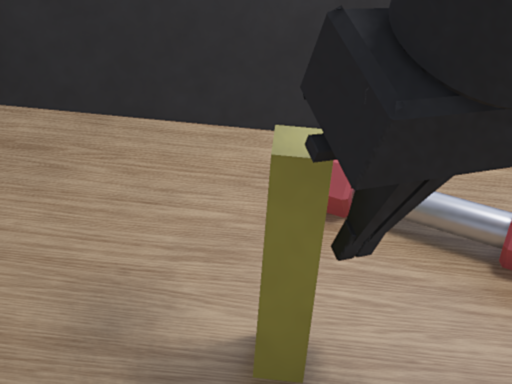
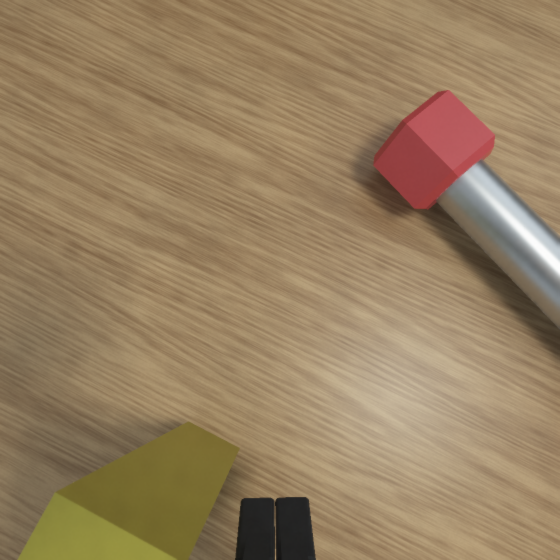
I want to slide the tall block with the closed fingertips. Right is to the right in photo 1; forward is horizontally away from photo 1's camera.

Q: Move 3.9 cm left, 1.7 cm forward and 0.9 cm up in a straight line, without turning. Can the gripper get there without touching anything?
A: No
